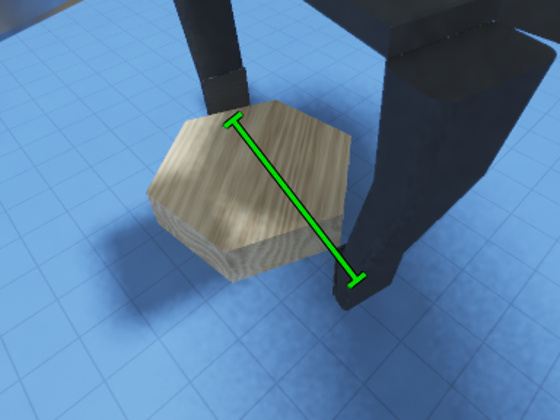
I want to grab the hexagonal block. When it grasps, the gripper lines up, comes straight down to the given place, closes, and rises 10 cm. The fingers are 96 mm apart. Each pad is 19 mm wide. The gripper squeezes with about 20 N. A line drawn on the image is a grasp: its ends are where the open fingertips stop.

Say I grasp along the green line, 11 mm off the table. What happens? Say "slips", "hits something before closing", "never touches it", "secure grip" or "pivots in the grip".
secure grip
